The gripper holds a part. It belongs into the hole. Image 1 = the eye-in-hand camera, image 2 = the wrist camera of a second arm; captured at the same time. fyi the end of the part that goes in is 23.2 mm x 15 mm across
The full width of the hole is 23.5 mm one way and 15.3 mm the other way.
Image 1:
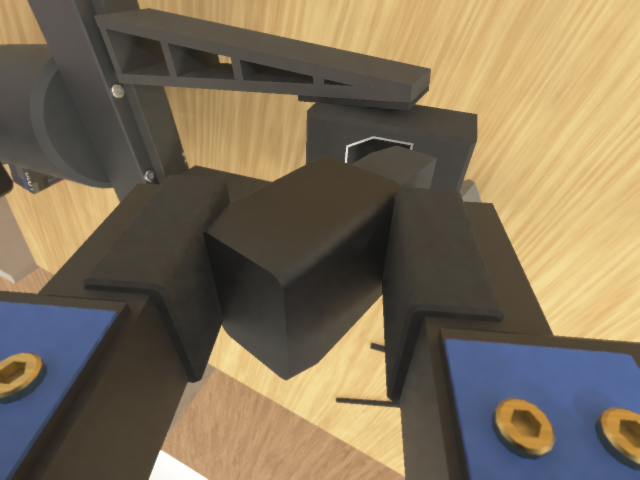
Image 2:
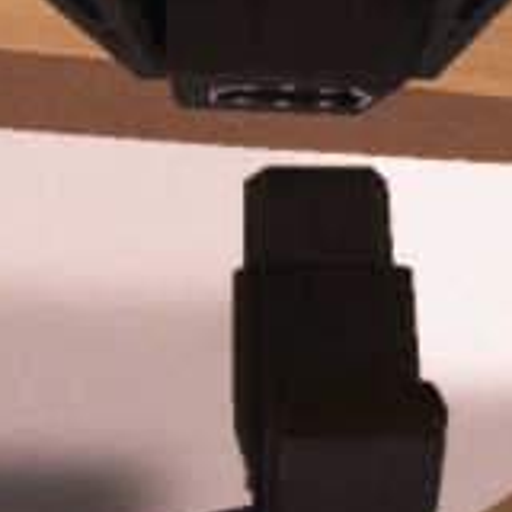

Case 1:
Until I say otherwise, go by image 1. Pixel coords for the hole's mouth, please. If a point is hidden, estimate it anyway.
(373, 180)
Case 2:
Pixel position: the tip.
(395, 195)
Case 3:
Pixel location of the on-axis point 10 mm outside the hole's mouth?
(364, 200)
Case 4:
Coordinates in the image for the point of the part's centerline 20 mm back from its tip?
(343, 235)
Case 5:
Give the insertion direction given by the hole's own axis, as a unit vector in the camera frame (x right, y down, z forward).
[0.33, -0.60, 0.73]
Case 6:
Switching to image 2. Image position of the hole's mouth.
(291, 96)
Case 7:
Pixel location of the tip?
(316, 183)
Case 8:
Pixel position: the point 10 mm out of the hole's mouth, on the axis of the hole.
(289, 161)
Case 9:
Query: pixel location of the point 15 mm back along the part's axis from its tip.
(319, 272)
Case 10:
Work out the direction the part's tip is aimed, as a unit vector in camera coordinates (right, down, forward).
[-0.03, -0.88, 0.47]
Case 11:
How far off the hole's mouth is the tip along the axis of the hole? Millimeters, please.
12.8 mm
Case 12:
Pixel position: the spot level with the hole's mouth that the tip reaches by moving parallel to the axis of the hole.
(317, 103)
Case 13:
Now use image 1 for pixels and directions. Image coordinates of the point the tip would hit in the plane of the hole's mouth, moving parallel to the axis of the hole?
(404, 169)
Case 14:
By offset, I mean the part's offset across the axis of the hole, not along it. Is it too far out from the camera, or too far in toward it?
Too far in toward the camera, 6.2 mm.
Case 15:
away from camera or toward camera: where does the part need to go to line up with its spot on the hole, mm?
away from camera, 6.2 mm
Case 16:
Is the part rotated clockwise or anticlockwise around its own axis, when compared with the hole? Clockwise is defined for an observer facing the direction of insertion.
anticlockwise
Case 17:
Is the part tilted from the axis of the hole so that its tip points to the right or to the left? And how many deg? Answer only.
20° right
